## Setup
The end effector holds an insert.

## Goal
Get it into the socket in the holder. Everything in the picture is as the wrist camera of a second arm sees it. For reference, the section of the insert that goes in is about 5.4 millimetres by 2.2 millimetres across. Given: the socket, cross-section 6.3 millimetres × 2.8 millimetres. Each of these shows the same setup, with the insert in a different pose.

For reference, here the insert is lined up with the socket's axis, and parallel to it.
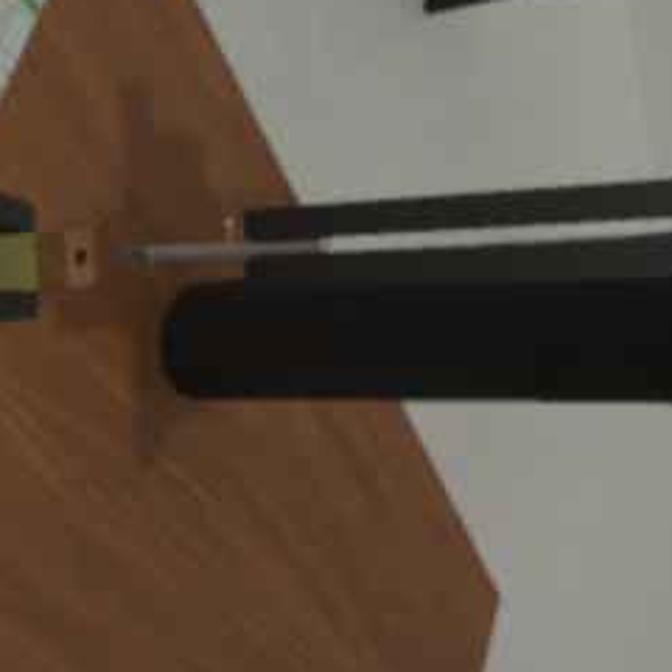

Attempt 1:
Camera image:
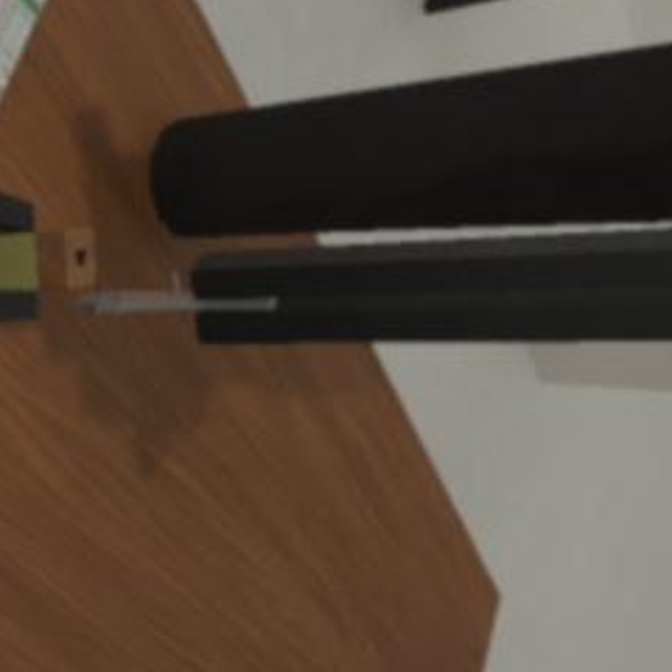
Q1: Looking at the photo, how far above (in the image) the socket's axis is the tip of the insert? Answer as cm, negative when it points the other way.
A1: -0.88
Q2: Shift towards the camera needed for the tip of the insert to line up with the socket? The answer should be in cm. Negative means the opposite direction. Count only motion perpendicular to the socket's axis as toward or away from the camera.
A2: -0.35
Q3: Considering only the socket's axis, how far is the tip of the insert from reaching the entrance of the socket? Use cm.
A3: 0.02 cm

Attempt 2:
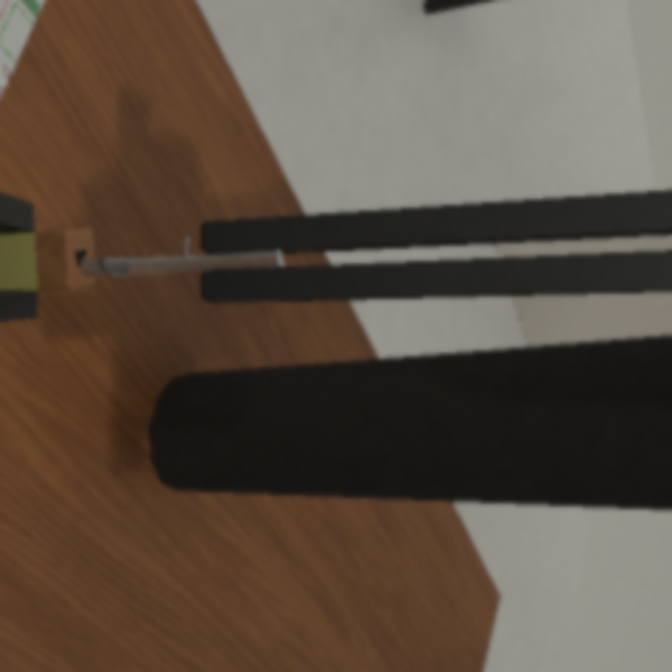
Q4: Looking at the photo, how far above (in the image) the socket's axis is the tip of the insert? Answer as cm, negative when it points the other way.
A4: -0.21
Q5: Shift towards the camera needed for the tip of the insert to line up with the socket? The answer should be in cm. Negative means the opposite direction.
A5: 0.01
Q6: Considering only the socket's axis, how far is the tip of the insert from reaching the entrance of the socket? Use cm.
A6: 0.08 cm

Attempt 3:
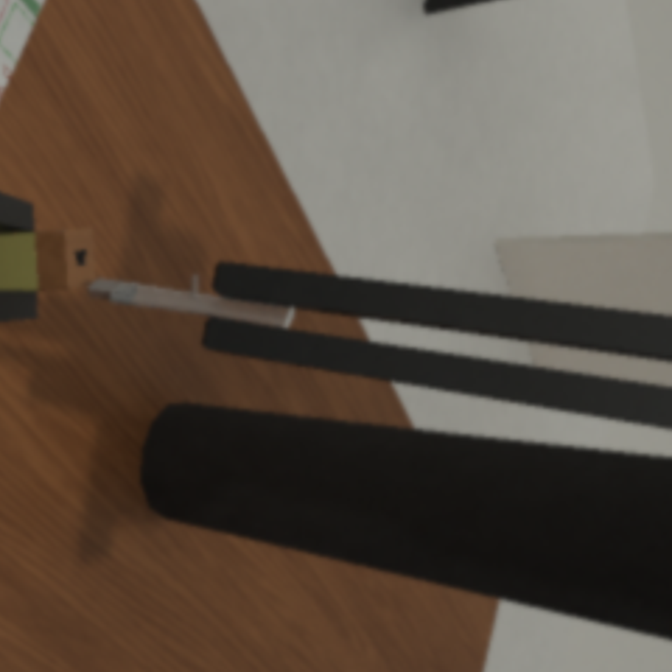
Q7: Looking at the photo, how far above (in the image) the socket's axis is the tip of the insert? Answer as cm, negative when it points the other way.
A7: -0.60
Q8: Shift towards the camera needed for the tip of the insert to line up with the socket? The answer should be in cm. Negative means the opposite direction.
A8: -0.26
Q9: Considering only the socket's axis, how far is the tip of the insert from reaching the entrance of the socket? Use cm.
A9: 0.32 cm

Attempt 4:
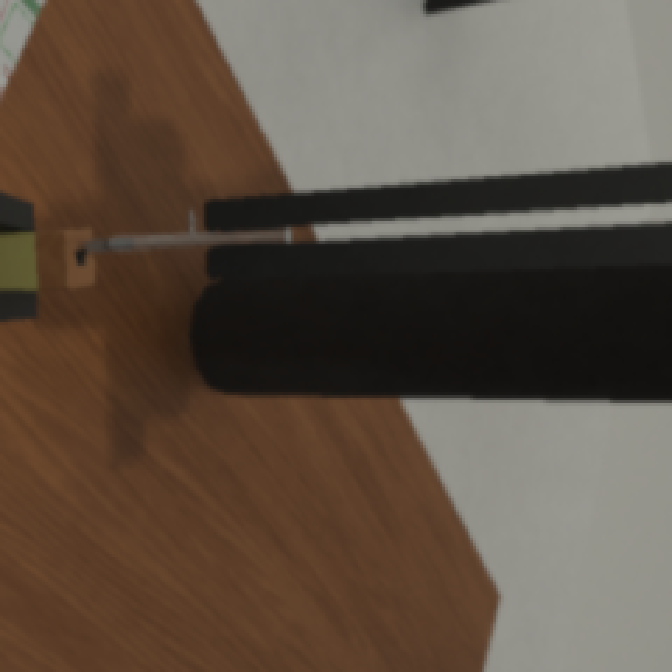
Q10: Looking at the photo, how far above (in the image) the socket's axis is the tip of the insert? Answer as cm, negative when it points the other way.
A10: 0.21
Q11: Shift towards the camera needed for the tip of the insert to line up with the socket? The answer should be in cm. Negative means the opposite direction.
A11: -0.11
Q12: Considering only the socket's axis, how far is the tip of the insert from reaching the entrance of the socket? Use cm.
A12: 0.23 cm

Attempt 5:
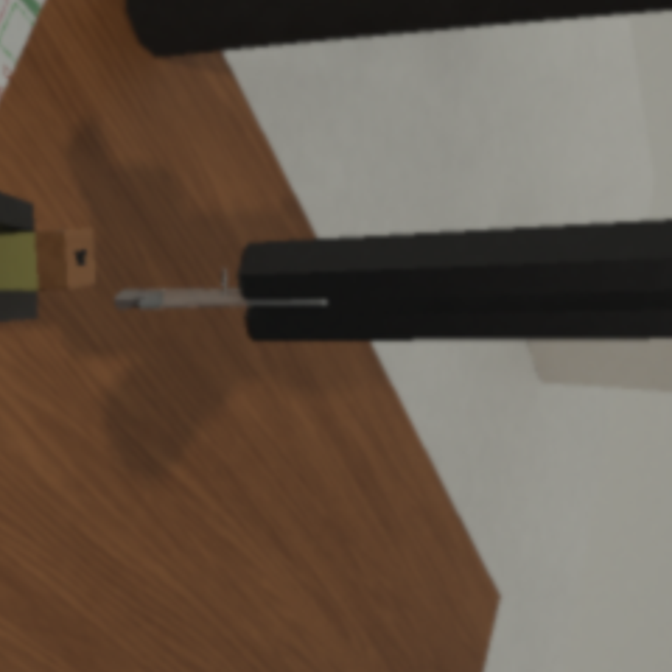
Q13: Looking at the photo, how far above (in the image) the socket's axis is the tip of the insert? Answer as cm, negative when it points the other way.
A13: -0.84
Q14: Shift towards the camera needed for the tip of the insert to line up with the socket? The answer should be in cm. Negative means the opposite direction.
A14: -0.31
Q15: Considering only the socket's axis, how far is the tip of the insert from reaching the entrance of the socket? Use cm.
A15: 0.84 cm

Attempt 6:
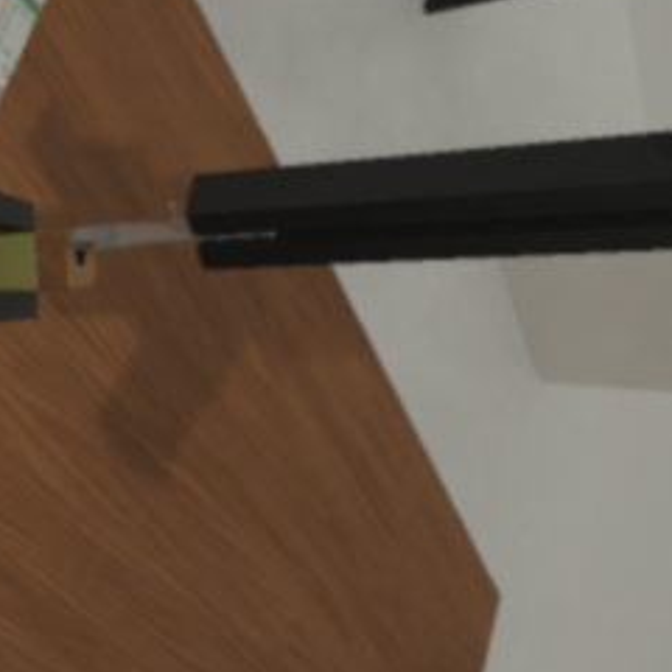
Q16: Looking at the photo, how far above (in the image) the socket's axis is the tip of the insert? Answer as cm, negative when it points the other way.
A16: 0.35
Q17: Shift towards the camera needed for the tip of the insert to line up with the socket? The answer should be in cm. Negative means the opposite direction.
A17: -0.53
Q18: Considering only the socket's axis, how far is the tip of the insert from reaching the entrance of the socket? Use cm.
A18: 0.08 cm

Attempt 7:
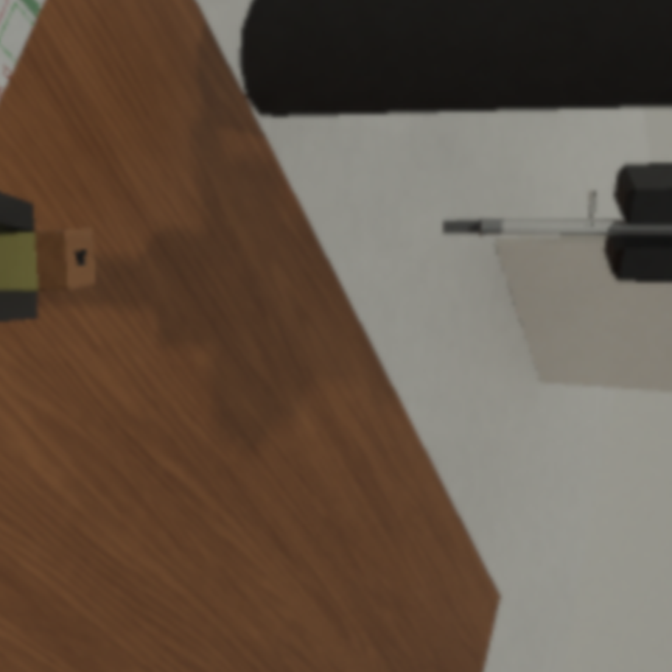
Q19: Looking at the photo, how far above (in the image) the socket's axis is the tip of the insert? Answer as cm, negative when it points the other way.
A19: 0.20
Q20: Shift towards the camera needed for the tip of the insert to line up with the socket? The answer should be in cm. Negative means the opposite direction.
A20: -0.06
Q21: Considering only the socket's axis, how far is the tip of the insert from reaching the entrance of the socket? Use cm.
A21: 6.29 cm
